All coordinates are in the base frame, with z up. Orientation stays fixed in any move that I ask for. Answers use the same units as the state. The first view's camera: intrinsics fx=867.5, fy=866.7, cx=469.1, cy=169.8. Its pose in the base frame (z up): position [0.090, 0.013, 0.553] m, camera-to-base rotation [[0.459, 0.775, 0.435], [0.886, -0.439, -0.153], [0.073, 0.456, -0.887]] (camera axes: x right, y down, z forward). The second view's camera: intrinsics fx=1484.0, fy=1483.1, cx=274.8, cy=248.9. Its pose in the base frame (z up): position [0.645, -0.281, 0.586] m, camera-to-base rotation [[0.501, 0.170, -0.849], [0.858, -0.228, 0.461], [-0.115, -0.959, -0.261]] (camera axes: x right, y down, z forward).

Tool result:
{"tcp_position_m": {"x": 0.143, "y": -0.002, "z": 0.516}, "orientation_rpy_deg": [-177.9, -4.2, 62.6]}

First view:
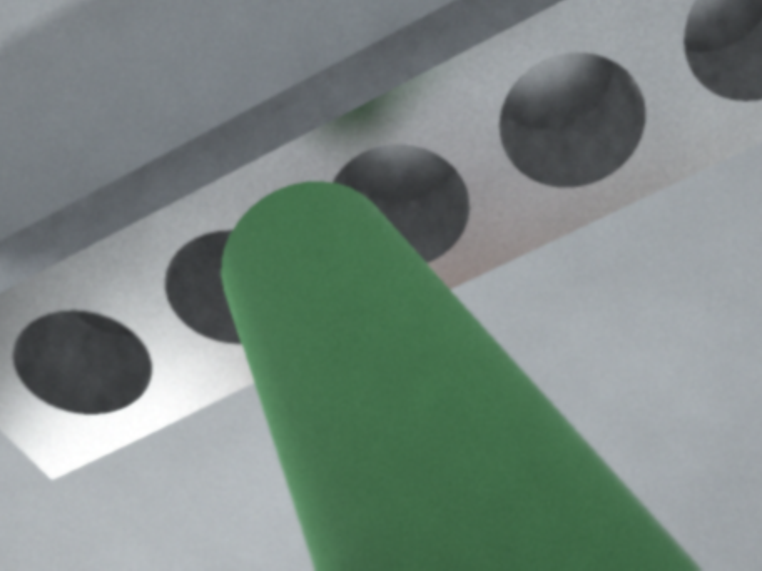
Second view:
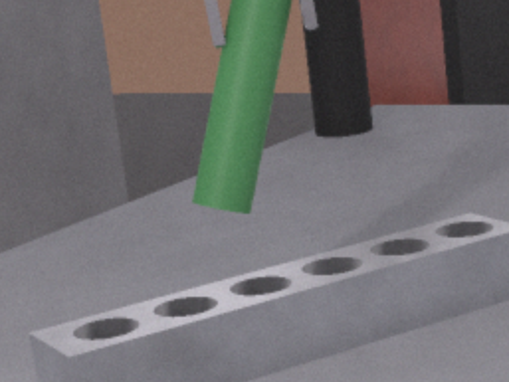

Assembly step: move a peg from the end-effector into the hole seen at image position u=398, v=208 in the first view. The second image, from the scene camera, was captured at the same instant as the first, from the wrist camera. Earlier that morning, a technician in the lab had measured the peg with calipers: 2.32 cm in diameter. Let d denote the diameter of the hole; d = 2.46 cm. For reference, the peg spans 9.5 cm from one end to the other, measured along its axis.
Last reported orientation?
[-177.9, -4.2, 62.6]

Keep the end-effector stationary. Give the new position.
{"x": 0.143, "y": -0.002, "z": 0.516}

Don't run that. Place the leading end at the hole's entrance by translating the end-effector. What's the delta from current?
{"x": 0.014, "y": 0.006, "z": -0.031}
